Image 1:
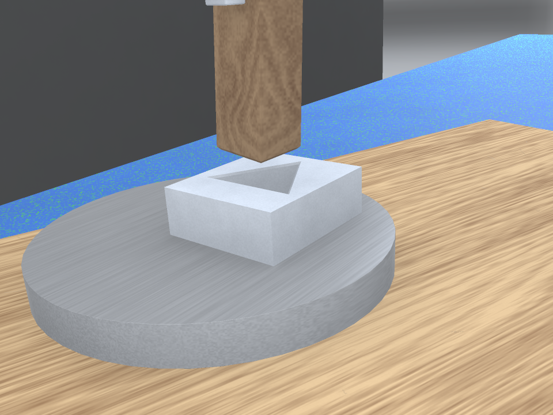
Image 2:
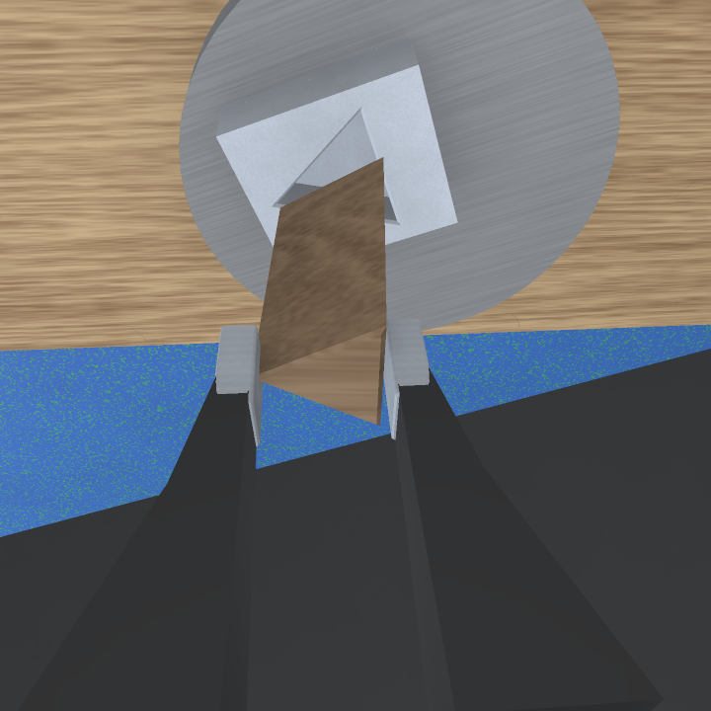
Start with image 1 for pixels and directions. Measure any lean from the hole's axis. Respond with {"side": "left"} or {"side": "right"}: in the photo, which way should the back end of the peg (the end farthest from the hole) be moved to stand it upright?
{"side": "left"}
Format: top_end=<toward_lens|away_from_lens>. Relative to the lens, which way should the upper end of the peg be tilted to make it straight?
top_end=toward_lens
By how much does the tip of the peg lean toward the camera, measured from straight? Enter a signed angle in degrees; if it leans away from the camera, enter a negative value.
4.1°
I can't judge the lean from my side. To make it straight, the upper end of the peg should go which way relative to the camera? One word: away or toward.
toward
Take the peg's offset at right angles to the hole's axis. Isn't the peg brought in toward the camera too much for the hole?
No
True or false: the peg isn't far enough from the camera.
False
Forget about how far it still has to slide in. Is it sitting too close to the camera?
No
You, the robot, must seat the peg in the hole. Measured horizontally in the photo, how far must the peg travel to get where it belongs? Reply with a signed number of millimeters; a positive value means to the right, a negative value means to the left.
+1.9 mm
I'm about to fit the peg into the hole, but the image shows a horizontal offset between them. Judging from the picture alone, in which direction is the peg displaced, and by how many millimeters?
Left, 1.9 mm.
